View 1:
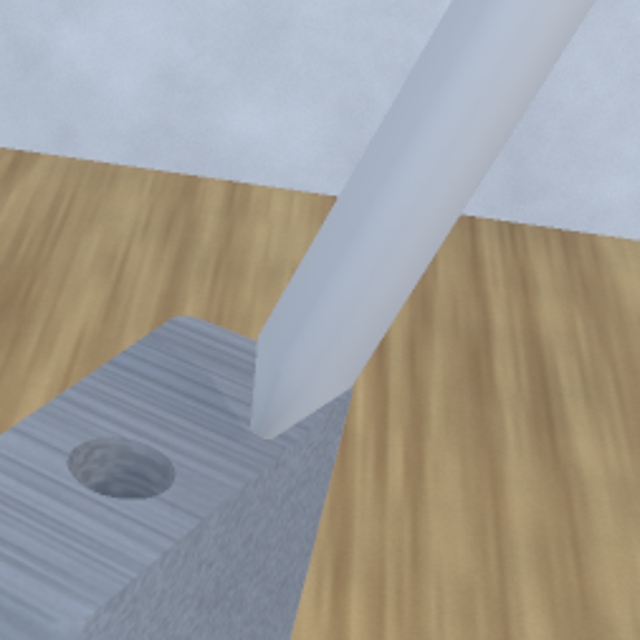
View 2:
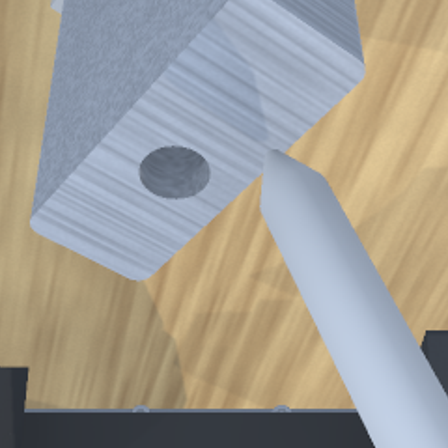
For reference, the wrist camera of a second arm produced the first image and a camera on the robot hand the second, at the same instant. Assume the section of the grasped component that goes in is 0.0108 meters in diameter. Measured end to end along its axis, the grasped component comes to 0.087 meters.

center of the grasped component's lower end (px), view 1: [261, 431]
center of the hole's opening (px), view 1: [121, 467]
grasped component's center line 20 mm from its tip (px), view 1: [354, 278]
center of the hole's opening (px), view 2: [174, 173]
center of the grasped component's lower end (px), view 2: [272, 156]
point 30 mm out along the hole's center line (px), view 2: [170, 316]
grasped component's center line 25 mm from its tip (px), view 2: [331, 269]
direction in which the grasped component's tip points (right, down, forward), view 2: [-0.30, -0.71, 0.64]
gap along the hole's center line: 2 mm
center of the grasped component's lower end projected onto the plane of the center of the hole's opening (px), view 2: [272, 147]
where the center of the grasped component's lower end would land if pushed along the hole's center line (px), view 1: [258, 447]
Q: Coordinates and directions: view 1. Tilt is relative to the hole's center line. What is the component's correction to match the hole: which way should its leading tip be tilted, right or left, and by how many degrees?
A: Right, 17 degrees
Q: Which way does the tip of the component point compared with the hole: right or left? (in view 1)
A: Left
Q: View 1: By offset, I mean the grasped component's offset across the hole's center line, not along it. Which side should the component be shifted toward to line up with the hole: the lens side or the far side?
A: the lens side
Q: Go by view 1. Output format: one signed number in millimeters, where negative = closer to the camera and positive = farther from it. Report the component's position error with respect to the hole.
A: 9
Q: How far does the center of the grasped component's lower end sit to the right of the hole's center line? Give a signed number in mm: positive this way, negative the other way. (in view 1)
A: +14
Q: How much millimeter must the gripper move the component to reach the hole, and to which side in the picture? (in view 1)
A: 14 mm to the left
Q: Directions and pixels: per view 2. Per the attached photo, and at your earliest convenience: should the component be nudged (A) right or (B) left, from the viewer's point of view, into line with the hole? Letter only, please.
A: B
